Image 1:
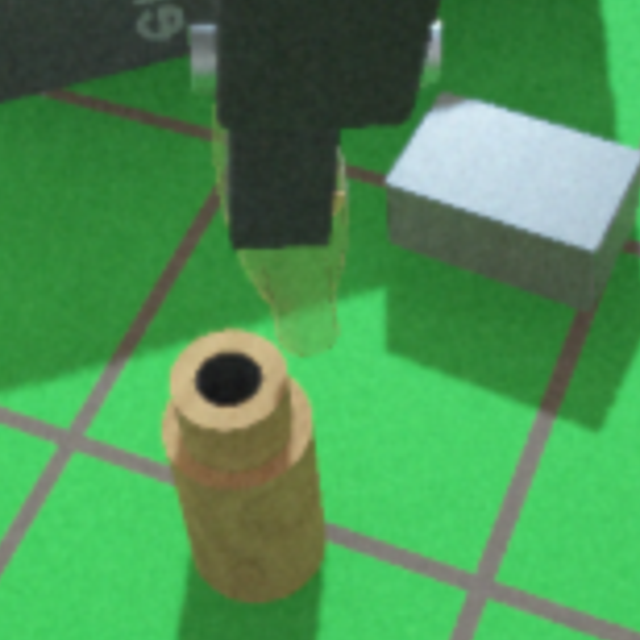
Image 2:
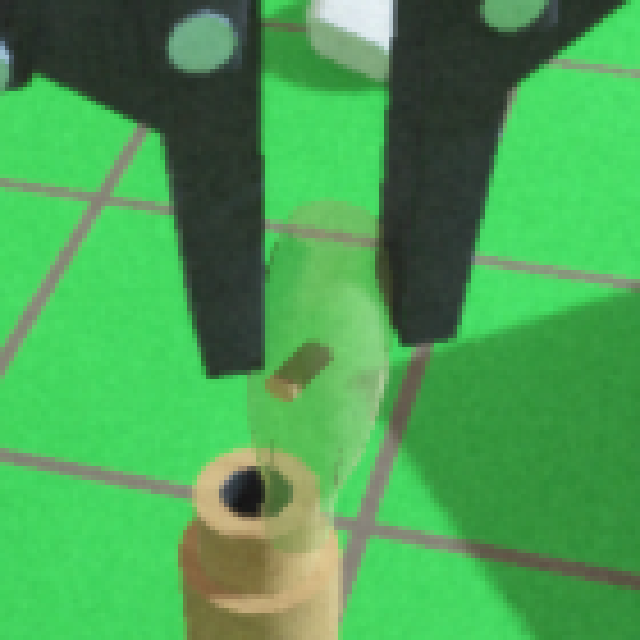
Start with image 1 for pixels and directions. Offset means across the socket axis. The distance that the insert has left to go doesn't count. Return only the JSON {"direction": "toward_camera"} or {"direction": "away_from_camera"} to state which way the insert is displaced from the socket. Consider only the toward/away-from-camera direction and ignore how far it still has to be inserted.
{"direction": "away_from_camera"}
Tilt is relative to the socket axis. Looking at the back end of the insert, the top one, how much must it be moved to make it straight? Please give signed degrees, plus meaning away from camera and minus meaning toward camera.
-7°
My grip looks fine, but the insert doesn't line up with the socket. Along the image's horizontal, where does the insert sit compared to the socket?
To the right of it.
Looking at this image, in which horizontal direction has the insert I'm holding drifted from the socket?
To the right.
